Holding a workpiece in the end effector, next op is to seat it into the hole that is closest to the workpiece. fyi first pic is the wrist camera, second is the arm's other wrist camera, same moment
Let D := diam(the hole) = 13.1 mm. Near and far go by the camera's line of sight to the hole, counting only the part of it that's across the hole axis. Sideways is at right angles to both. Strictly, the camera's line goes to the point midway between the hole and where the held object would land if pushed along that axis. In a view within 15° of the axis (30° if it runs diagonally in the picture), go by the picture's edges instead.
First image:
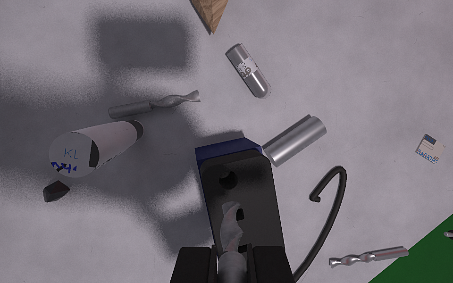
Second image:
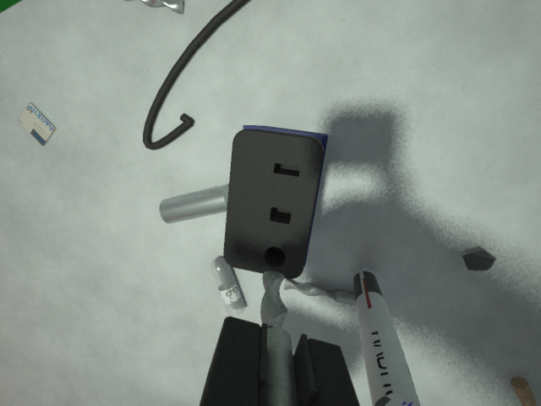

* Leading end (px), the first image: (231, 205)
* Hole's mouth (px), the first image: (228, 180)
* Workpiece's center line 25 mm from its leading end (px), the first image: (231, 231)
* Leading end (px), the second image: (273, 275)
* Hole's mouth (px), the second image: (274, 257)
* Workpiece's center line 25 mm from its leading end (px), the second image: (274, 305)
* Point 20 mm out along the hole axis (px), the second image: (267, 274)
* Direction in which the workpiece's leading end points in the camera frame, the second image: [0.00, -0.22, 0.98]
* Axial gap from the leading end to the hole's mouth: 29 mm
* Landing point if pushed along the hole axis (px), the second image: (282, 251)
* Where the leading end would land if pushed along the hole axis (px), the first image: (224, 188)
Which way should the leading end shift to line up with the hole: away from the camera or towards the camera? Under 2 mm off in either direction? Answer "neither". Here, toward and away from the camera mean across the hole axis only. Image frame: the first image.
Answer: Towards
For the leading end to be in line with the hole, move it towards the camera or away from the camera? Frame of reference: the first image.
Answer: Towards
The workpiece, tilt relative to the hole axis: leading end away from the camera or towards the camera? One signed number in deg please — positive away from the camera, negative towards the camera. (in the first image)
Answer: -1
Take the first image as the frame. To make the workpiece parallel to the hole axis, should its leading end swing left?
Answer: Yes
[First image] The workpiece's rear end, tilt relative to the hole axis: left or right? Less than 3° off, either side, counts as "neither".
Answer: Left
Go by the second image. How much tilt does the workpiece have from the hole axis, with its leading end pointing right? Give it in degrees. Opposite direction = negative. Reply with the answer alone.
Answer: -9
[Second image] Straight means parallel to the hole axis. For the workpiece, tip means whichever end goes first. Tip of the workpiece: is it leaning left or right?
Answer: Left.
